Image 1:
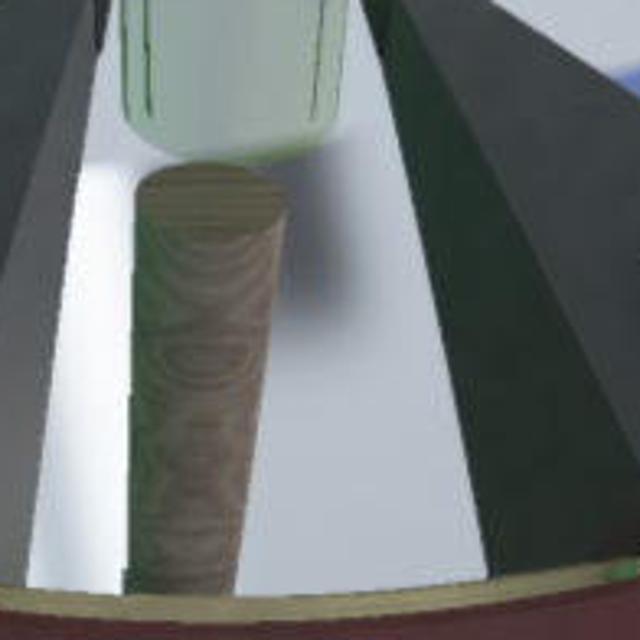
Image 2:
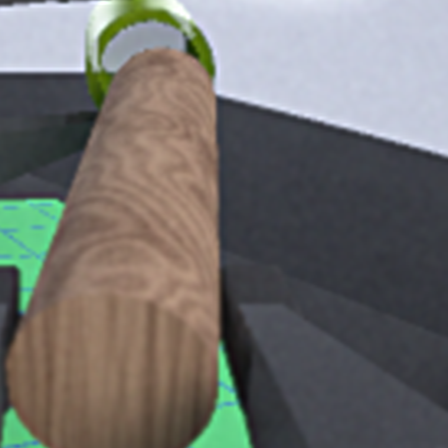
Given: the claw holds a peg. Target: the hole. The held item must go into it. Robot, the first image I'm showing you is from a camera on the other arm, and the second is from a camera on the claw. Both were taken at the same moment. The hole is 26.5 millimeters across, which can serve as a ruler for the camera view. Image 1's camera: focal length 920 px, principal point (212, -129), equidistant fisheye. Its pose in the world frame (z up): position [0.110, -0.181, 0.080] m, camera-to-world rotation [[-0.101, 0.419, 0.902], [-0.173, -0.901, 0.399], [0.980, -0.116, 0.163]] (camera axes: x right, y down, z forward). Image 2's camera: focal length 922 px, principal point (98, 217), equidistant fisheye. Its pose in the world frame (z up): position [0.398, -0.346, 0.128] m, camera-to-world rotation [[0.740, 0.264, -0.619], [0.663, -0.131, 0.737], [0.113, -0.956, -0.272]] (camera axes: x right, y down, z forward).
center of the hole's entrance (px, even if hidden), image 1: (230, 103)
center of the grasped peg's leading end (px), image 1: (210, 197)
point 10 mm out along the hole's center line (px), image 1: (228, 154)
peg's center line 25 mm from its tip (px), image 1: (201, 312)
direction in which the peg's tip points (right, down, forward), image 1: [0.06, -0.98, -0.19]
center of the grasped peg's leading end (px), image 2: (162, 99)
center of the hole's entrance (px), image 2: (150, 72)
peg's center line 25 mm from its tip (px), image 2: (156, 132)
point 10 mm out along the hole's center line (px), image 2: (153, 80)
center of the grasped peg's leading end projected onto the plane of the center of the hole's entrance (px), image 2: (155, 81)
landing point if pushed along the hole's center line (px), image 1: (213, 98)

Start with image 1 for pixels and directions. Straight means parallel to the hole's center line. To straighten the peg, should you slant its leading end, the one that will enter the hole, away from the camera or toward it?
toward

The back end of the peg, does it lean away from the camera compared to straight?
No

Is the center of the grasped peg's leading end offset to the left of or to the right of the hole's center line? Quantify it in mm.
2.7 mm left

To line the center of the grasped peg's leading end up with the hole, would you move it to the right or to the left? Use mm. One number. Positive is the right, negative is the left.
2.7

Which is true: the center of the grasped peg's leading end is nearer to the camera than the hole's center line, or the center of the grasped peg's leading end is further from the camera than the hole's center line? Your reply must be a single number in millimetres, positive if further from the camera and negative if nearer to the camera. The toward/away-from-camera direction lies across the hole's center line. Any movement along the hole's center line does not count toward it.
1.1

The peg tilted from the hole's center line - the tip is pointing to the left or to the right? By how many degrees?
2 degrees right

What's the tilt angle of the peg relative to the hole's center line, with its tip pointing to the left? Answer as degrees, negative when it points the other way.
-2
